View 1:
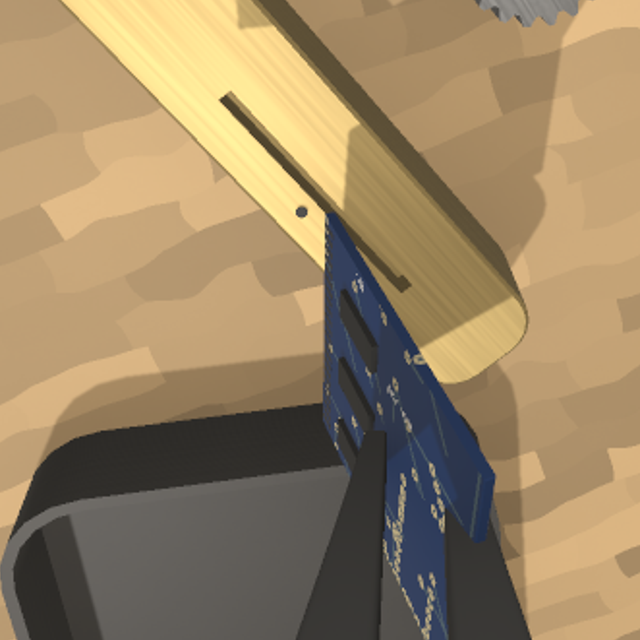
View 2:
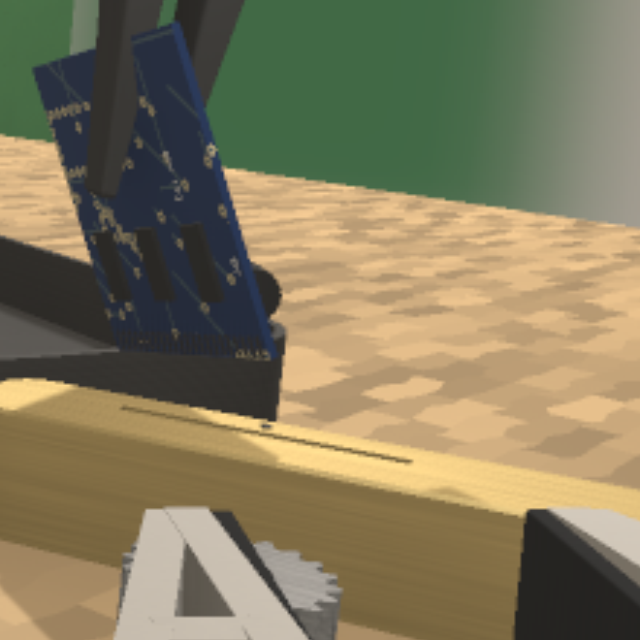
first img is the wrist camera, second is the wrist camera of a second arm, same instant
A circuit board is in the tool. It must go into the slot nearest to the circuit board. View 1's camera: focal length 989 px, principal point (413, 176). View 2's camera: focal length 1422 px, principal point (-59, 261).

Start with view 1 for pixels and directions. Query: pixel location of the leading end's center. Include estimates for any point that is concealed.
(328, 323)
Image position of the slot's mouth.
(320, 197)
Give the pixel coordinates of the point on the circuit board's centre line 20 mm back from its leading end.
(372, 407)
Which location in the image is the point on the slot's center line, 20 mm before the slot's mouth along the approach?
(321, 249)
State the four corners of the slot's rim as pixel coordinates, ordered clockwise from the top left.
(218, 100), (230, 90), (412, 285), (401, 293)
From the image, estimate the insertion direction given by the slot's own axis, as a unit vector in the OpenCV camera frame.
[-0.10, -0.38, 0.92]
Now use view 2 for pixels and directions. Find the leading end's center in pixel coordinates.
(191, 353)
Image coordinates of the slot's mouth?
(260, 433)
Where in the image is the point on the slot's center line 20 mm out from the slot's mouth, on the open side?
(273, 311)
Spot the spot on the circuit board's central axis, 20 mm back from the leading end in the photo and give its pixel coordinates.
(158, 242)
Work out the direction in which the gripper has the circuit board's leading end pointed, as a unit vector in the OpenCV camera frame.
[0.30, 0.95, 0.11]
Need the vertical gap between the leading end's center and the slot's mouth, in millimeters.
8.4 mm
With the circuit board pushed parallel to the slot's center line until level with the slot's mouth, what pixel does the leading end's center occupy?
(186, 401)
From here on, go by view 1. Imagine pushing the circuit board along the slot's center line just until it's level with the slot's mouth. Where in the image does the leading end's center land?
(327, 298)
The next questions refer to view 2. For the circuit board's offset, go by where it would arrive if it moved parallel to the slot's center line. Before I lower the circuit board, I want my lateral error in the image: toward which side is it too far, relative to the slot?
The left.
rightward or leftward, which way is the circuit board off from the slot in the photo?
leftward
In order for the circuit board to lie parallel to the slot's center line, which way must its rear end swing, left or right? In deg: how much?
right, 22 deg
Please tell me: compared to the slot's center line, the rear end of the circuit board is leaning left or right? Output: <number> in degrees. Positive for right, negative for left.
-22
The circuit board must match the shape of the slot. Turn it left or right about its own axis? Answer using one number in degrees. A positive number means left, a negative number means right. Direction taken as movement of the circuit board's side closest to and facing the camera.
-39
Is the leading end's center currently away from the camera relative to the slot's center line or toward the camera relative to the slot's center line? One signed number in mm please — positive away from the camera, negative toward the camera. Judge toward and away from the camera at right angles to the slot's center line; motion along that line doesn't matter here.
14.9
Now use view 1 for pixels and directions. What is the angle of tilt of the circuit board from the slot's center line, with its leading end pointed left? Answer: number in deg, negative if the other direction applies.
18
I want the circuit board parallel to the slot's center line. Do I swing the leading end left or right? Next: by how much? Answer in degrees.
right, 18 deg
